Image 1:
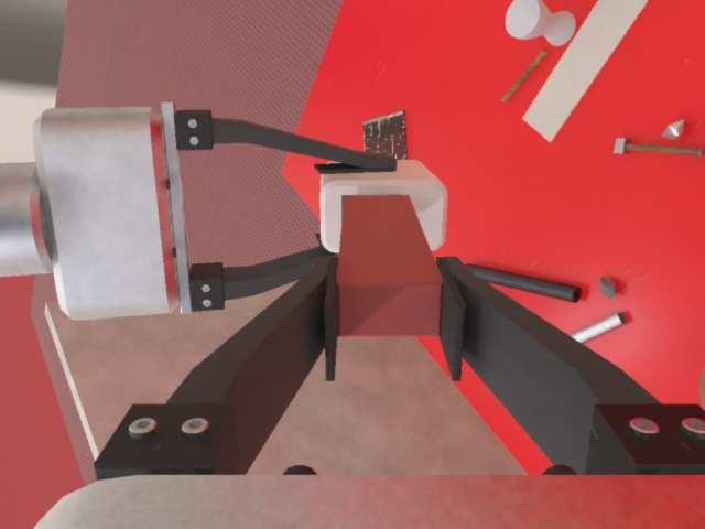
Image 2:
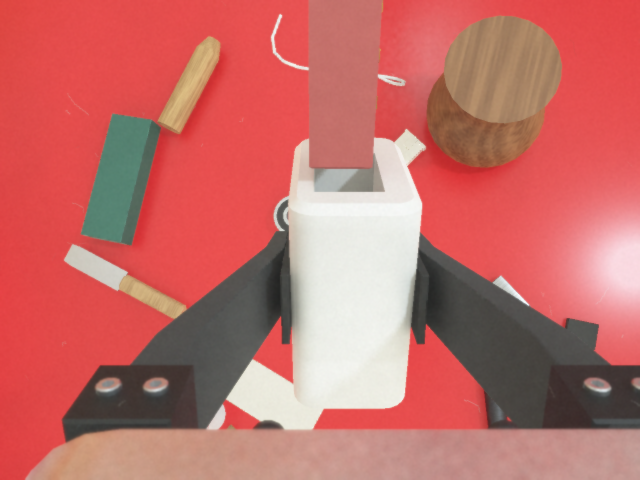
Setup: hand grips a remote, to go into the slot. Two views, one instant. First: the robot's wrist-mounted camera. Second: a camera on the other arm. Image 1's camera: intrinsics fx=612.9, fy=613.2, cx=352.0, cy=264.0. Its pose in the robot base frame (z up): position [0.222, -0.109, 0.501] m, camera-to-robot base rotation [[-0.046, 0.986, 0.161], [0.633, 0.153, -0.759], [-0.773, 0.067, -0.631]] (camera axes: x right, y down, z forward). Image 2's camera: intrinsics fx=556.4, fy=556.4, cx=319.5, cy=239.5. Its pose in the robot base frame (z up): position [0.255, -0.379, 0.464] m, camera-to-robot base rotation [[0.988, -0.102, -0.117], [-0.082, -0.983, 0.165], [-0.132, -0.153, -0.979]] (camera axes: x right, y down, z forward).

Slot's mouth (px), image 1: [375, 214]
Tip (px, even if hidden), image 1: [376, 213]
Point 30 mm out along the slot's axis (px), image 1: [380, 230]
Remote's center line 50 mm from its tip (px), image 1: [380, 242]
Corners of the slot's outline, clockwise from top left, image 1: [341, 195], [409, 194], [408, 234], [341, 235]
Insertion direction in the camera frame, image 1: [-0.04, -0.30, 0.95]
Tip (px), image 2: [339, 149]
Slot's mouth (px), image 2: [346, 170]
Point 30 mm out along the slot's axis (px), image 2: [349, 67]
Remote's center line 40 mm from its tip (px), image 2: [342, 3]
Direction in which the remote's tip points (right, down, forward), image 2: [-0.01, 0.86, 0.50]
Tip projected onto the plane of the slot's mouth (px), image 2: [338, 170]
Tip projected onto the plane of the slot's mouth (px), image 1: [375, 210]
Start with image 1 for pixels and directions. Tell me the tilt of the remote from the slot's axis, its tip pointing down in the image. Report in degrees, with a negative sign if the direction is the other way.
0
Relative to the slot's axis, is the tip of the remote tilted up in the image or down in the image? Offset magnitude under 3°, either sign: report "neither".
neither
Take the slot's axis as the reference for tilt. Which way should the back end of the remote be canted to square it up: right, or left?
It should be canted right.
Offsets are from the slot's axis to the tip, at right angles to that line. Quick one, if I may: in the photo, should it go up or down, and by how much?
Down, 2.4 mm
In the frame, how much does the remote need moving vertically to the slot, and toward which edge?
2.4 mm, toward the bottom edge
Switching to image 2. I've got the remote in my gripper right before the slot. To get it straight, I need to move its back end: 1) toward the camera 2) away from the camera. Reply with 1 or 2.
2
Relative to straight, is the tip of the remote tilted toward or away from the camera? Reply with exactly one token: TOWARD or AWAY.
AWAY
